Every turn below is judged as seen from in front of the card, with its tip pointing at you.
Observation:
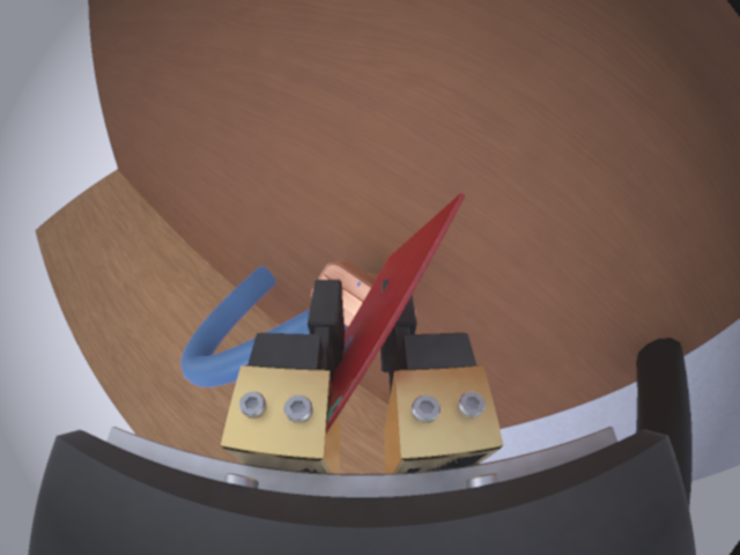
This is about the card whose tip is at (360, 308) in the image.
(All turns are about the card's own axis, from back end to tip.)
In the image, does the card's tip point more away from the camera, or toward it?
Away
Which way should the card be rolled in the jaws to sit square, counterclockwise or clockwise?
Clockwise
